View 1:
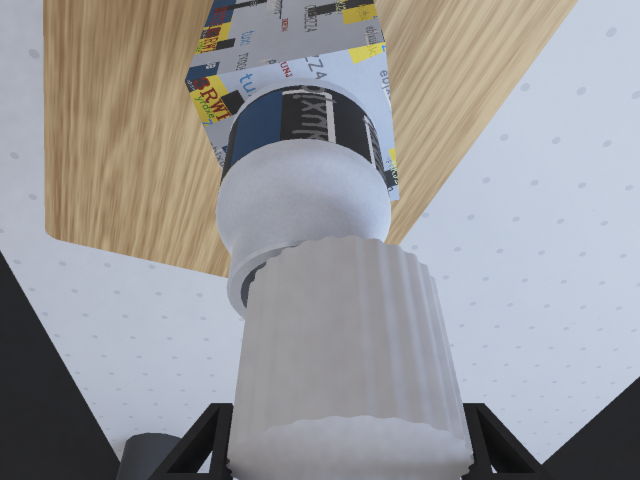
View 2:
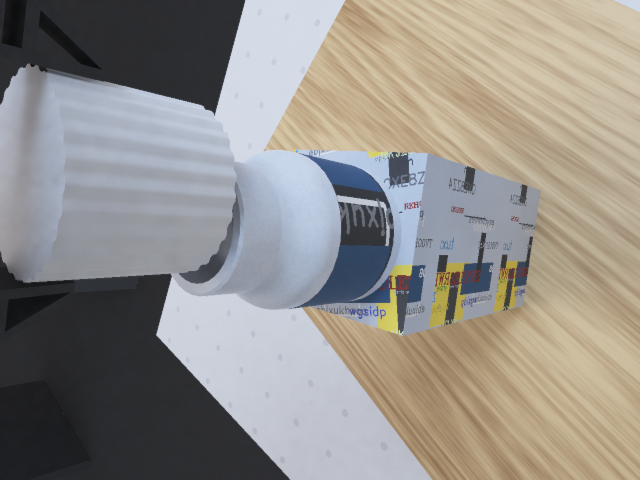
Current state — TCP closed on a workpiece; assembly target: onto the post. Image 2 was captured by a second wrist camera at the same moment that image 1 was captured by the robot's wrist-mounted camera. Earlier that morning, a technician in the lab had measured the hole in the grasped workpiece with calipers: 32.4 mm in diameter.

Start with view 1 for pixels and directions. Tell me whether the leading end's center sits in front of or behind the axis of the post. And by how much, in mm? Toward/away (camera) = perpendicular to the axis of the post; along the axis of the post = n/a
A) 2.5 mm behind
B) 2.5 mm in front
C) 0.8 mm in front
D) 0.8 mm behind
B
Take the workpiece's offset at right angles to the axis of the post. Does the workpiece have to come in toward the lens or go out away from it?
out
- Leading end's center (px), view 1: x=342, y=301
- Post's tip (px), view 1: x=304, y=296
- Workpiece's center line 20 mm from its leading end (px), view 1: x=346, y=397
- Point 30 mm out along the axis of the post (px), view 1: x=304, y=443
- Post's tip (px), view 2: x=196, y=226
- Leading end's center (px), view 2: x=183, y=188
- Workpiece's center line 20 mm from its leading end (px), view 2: x=90, y=180
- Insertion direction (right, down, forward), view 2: [0.65, 0.02, 0.76]
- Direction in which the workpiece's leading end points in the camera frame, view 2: [0.66, 0.00, 0.75]
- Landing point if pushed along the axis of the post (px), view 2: x=196, y=190
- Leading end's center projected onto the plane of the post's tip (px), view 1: x=341, y=287
